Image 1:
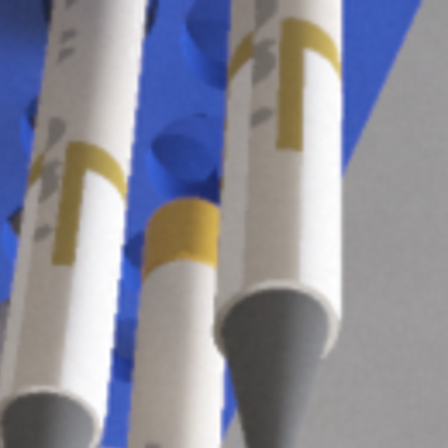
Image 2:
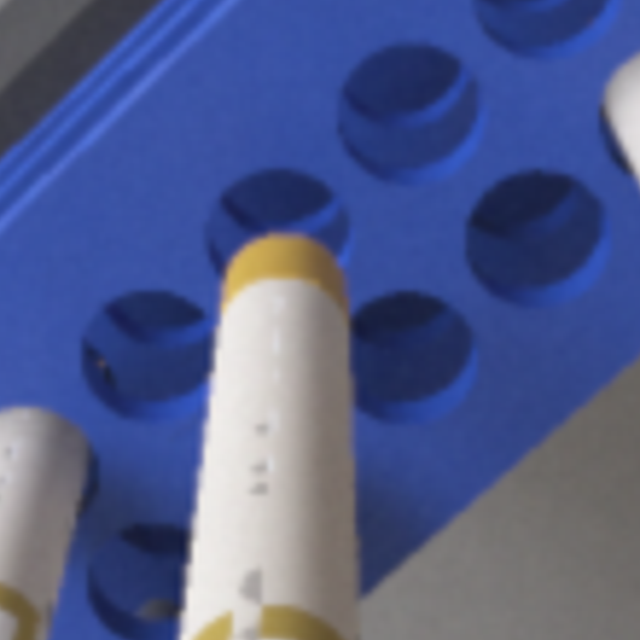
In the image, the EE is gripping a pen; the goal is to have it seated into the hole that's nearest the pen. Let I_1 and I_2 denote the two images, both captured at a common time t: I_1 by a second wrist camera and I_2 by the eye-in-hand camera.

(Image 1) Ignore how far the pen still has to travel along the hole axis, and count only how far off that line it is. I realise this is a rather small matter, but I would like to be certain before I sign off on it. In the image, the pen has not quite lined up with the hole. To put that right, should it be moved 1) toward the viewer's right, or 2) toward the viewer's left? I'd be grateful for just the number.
1
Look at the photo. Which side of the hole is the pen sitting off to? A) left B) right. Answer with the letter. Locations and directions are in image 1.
A
